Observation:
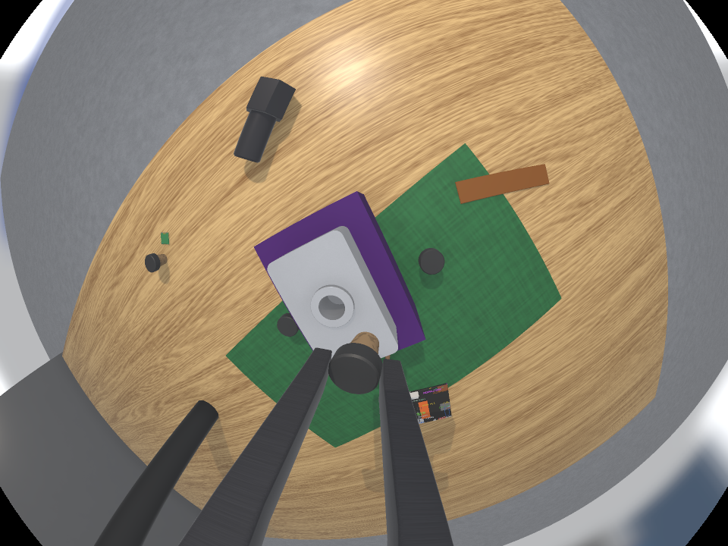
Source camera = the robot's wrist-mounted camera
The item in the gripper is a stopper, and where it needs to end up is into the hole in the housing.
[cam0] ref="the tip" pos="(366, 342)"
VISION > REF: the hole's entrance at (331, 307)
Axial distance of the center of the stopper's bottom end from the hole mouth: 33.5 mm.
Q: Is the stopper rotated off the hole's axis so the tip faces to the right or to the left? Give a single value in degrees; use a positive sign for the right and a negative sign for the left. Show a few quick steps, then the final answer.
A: Tip at (366, 342)
30 mm back along its center line: (352, 375)
If it were straight, that would be at (362, 374)
The difference has a component of 9.1 px to the left
At about 2.11 px/mm, that's 9.1 / 2.11 = 4.3 mm
Its rear end leans asin(4.3 / 30) = 8° that way, so its tip points to the right
Answer: +8
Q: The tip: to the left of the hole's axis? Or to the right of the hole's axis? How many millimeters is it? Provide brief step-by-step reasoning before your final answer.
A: Tip at (366, 342), hole at (331, 307)
Gap along the axis ≈ 33.5 mm
Pushed straight in, it lands at (369, 318)
Its miss has a component of 39.0 px to the right
Scale that way ≈ 1.46 px/mm
Offset = 39.0 / 1.46 = 26.7 mm
Answer: 26.7 mm right
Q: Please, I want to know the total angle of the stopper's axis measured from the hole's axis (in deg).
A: 10
